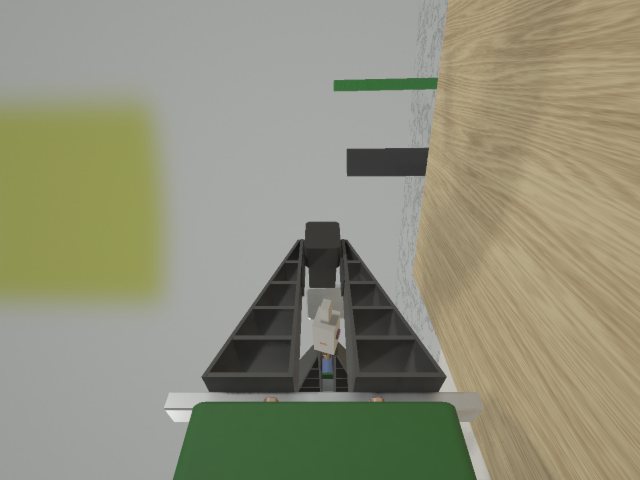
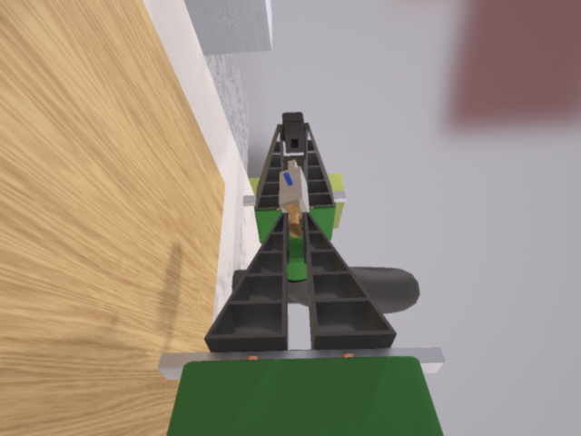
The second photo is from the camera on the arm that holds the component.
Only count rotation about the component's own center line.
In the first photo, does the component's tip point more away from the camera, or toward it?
toward
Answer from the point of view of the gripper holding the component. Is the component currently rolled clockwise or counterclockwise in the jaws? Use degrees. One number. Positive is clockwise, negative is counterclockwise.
-18
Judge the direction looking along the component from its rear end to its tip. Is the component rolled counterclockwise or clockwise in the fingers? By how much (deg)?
counterclockwise, 18°
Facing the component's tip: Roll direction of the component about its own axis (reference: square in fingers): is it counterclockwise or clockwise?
clockwise
